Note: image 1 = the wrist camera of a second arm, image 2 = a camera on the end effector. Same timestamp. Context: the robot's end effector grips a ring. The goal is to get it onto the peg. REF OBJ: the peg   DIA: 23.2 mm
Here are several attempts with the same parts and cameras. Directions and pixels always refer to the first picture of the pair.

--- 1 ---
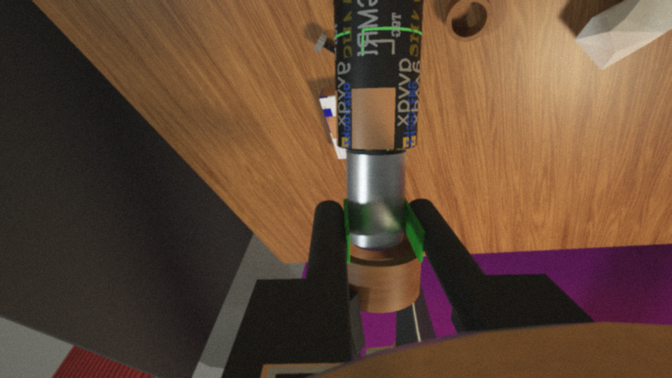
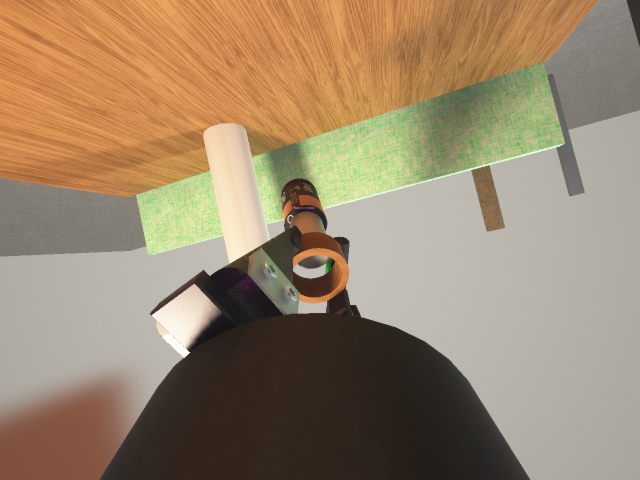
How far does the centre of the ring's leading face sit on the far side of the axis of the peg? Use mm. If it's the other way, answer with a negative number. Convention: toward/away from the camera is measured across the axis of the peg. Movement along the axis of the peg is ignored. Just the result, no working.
-3.0
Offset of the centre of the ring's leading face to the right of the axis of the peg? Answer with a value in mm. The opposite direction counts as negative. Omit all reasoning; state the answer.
0.4
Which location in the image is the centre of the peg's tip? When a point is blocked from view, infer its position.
[374, 240]
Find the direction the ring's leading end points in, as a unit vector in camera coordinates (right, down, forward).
[-0.02, -0.97, -0.26]

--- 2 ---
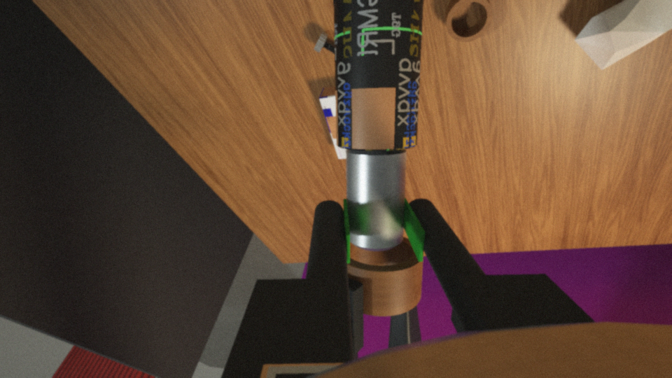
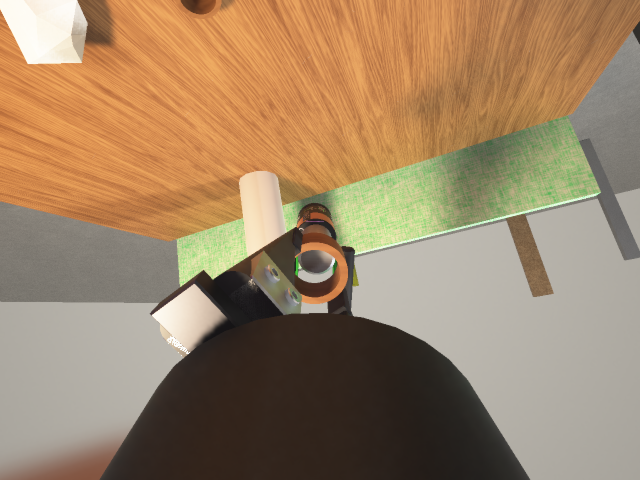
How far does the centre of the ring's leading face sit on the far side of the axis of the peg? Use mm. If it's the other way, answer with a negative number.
-0.5
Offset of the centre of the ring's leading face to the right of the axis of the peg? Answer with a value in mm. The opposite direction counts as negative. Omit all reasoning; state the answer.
1.6
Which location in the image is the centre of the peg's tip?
[374, 240]
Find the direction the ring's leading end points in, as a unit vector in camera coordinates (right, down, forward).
[-0.02, -0.97, -0.26]
